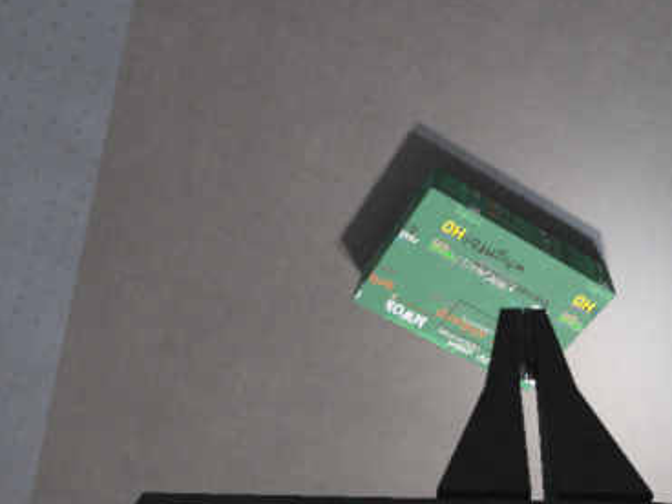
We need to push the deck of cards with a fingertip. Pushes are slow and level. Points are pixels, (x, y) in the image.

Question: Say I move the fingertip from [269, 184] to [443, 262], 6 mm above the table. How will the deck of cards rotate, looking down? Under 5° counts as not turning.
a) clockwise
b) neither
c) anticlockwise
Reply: b
